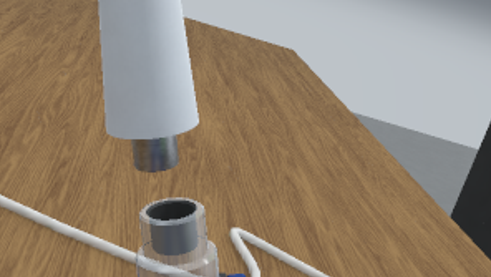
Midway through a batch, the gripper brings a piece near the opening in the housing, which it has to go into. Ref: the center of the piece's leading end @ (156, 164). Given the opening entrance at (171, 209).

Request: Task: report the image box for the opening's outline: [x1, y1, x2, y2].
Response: [148, 200, 194, 219]

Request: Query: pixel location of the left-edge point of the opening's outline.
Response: (148, 212)

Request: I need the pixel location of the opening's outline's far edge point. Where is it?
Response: (170, 200)

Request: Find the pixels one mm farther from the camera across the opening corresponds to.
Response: 2.3

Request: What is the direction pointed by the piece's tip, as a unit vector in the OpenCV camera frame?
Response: [0.09, 0.96, 0.26]

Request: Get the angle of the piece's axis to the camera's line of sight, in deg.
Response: 71

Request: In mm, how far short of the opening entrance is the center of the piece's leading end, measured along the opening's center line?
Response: 10.6 mm

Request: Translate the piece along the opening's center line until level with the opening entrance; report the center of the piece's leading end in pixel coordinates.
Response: (163, 225)

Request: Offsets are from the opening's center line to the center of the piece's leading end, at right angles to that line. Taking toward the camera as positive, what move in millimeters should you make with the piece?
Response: -6.2 mm
